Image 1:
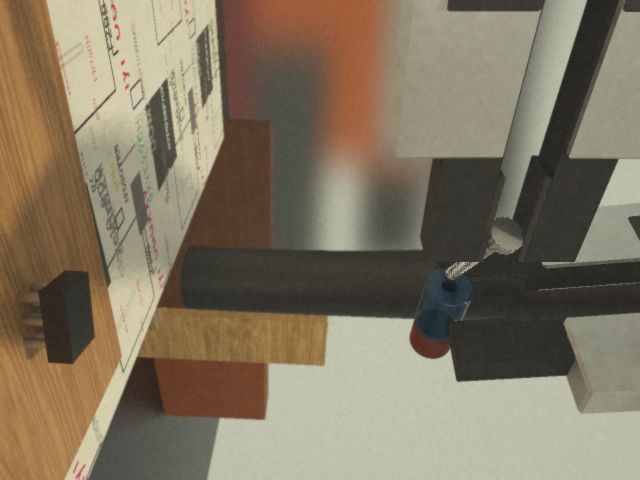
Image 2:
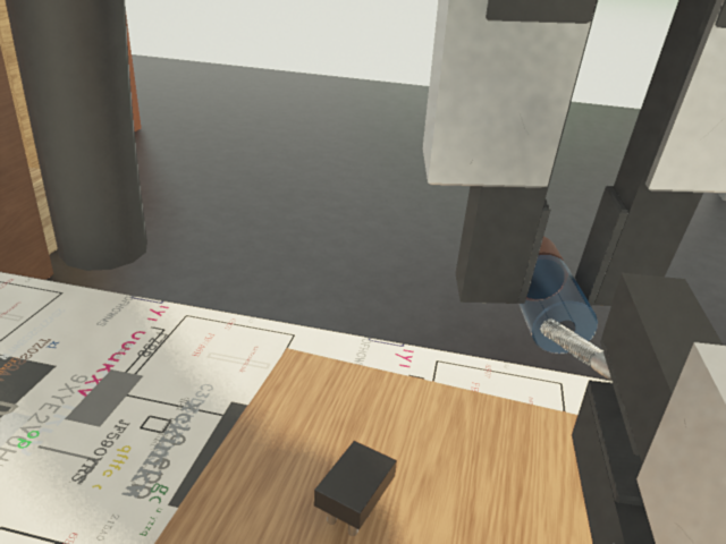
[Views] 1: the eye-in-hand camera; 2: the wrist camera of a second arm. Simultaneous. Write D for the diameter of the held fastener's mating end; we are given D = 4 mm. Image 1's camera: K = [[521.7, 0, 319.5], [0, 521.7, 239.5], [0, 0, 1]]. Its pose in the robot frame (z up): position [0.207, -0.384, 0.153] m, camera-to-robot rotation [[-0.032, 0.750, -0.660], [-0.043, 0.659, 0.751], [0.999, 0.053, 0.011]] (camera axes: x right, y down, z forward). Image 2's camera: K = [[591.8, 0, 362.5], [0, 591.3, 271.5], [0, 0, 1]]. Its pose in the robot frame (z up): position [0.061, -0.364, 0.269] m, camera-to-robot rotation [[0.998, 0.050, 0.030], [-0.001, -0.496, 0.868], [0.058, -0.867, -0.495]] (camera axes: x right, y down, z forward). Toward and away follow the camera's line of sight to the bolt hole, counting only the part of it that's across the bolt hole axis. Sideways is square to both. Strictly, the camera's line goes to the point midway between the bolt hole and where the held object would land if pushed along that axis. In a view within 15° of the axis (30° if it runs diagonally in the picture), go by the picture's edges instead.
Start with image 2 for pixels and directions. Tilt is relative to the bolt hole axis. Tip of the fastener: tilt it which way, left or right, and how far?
21.2° to the right

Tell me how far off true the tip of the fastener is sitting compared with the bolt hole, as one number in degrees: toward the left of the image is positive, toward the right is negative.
21.2°

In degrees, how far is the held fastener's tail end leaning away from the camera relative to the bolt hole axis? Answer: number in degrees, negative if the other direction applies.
-1.3

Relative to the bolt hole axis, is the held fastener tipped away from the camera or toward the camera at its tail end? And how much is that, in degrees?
Toward, 1.3 deg

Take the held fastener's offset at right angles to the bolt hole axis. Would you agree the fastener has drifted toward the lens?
Yes

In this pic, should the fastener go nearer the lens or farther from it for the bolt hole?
Farther
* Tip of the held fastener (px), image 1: [451, 273]
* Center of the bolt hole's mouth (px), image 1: [449, 286]
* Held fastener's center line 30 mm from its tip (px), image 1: [503, 235]
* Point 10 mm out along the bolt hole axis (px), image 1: [456, 265]
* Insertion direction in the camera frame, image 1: [-0.03, 0.66, 0.75]
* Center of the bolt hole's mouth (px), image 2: [565, 329]
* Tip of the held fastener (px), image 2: [548, 326]
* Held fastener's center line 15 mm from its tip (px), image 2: [592, 356]
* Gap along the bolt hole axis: 0.0008 m
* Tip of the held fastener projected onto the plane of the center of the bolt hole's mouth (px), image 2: [547, 324]
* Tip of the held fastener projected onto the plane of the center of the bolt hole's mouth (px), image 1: [450, 275]
